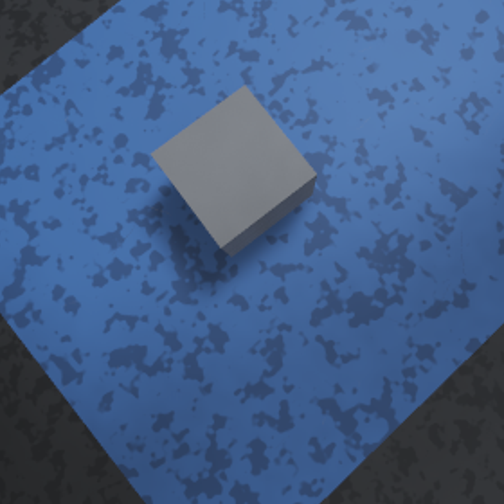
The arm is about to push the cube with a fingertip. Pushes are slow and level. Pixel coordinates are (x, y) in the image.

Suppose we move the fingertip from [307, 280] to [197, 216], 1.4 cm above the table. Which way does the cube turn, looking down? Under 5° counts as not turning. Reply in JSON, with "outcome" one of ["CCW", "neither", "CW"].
{"outcome": "CW"}
